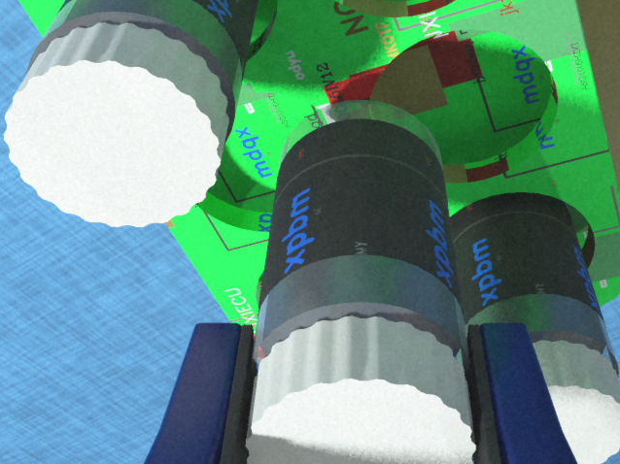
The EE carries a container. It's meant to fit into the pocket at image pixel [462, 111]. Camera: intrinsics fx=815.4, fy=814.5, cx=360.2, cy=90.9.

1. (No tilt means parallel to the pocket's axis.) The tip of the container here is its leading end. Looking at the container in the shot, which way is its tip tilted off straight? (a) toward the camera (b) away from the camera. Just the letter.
b
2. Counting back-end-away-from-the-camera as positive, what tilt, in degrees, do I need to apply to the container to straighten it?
3 degrees
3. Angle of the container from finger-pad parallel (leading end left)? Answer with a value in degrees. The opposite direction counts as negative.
0
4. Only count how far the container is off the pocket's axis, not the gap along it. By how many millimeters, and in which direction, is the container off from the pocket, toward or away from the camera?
1 mm away from the camera
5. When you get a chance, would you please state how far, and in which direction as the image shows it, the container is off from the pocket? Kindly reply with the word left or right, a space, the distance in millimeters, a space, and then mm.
left 26 mm
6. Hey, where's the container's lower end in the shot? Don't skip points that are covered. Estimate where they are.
(360, 163)
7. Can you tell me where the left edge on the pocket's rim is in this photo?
(369, 120)
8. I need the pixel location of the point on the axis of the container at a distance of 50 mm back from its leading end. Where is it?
(360, 325)
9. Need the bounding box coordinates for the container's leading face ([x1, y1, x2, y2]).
[289, 102, 431, 217]
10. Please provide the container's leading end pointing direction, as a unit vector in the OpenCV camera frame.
[0.00, -0.53, 0.85]
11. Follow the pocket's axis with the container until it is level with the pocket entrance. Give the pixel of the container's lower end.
(360, 124)
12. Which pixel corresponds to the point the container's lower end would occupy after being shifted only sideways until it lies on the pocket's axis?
(470, 149)
